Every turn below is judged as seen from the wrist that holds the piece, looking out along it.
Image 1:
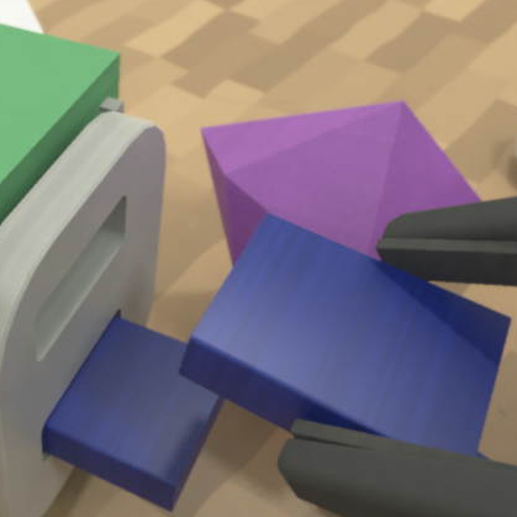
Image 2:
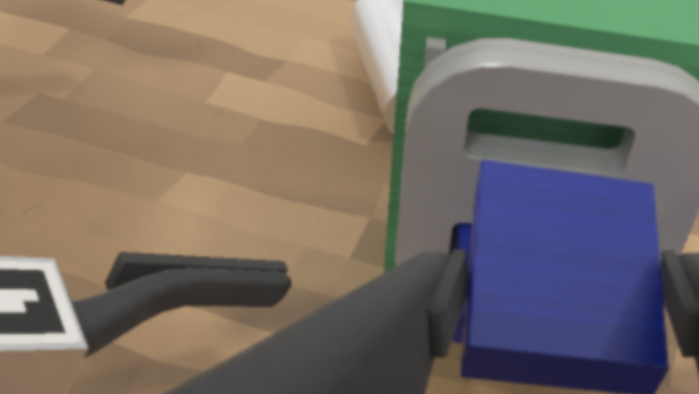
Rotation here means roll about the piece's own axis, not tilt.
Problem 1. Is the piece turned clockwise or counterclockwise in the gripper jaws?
clockwise

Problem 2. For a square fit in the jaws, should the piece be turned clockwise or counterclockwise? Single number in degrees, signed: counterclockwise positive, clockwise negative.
11
